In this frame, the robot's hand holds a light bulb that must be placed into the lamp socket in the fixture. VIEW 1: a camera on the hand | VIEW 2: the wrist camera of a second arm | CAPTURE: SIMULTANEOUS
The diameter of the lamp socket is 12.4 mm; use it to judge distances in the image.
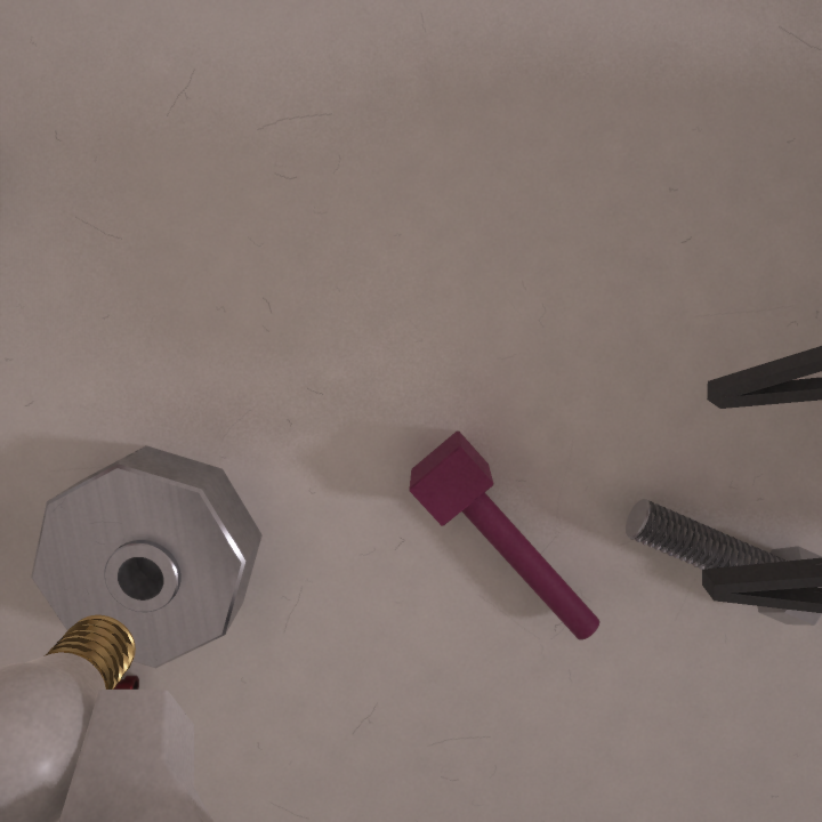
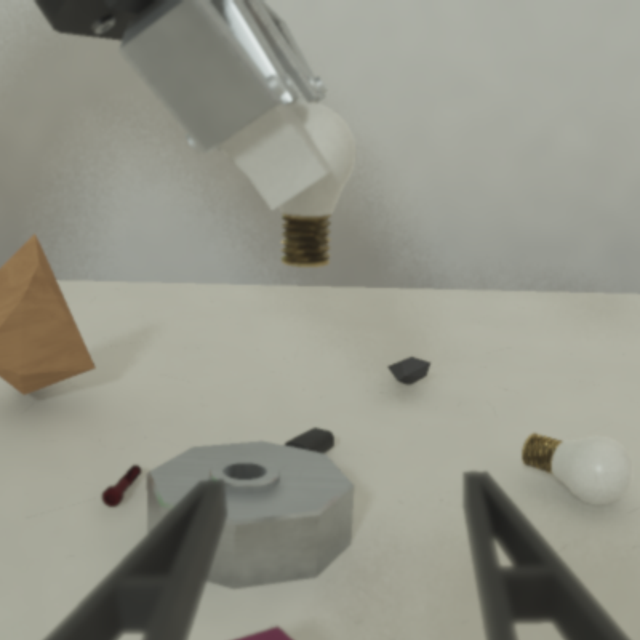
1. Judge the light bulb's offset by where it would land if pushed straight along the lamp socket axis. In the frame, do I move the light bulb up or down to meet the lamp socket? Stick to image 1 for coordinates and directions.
down

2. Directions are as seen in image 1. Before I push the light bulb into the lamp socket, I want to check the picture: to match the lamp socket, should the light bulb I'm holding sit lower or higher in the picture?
lower

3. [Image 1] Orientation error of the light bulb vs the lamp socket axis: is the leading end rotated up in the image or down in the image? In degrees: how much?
Up, 1°
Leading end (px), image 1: [102, 644]
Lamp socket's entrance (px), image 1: [140, 578]
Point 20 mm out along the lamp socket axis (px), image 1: [106, 616]
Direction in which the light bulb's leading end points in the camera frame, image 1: [0.03, -0.22, 0.97]
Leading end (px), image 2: [305, 263]
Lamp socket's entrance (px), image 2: [244, 471]
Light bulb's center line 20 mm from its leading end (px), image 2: [307, 177]
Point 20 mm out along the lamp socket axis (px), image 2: [245, 403]
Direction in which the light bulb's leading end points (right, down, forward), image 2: [-0.03, 0.95, 0.30]
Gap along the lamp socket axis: 64 mm
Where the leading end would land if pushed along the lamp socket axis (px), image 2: [297, 509]
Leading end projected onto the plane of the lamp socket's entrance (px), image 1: [216, 512]

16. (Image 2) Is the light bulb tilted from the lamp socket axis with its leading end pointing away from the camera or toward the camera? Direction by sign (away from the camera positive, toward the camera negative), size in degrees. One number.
0
